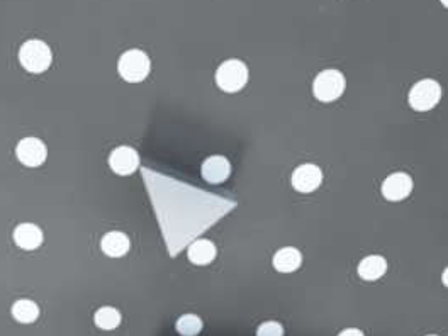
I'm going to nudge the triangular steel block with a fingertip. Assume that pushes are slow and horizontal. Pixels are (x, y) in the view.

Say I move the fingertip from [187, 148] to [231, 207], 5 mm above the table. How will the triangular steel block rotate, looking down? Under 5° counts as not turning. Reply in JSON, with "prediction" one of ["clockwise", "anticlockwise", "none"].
{"prediction": "clockwise"}
